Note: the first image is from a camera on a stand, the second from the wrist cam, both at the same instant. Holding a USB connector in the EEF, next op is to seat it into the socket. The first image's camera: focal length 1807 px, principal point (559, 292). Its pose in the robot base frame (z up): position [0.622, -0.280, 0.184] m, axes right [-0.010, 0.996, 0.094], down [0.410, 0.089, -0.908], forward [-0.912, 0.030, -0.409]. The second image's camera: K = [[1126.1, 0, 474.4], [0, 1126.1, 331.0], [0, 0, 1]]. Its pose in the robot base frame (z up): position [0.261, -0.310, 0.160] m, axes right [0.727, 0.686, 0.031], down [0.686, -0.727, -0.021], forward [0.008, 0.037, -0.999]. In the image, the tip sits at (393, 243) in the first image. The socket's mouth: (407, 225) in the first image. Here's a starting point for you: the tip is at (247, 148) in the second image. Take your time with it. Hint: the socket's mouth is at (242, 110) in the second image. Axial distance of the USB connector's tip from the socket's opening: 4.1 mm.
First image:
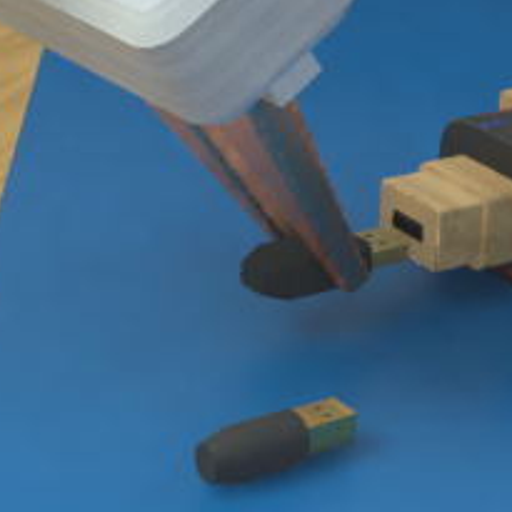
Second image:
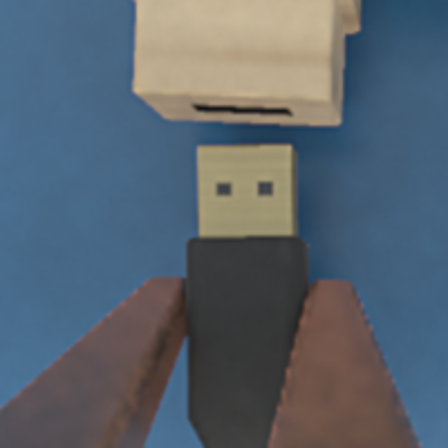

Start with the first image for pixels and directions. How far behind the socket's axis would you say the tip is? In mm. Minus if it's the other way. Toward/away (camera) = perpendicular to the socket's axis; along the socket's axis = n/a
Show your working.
The first image: tip at (393, 243), socket at (407, 225)
The second image: tip at (247, 148), socket at (242, 110)
Let g be the gap along the axis, d the offset away from the first image's camera, and s the offset downward in the first image
s ≈ 3.4 mm
In the first image it looks 4.3 mm out along the axis: 0.82 g + 0.57 d = 4.3
In the second image it looks 0.8 mm across the axis (right is positive): -0.79 d + 0.62 s = 0.8
Solving: g = 4.1 mm, d = 1.7 mm
So: +1.7
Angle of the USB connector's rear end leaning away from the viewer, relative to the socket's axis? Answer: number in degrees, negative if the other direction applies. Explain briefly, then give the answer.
Tip at (393, 243)
30 mm back along its center line: (290, 268)
If it were straight, that would be at (286, 268)
The difference has a component of 3.7 px toward the viewer
At about 2.26 px/mm, that's 3.7 / 2.26 = 1.6 mm
Its rear end leans asin(1.6 / 30) = 3° that way, so its tip points away from the viewer
So: -3
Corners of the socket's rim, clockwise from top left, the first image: (393, 207), (423, 225), (422, 243), (392, 226)
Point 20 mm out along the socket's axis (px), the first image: (338, 241)
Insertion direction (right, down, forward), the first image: [0.75, -0.20, 0.63]
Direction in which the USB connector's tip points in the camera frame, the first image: [0.72, -0.20, 0.67]
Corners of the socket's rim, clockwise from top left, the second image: (189, 103), (289, 107), (294, 116), (197, 112)
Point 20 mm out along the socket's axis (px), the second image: (236, 268)
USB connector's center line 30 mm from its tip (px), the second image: (250, 380)
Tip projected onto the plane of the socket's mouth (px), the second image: (248, 116)
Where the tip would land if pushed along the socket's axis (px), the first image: (407, 240)
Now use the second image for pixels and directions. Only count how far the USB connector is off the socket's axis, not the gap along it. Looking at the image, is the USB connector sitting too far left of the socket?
No
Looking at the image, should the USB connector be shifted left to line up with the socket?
Yes
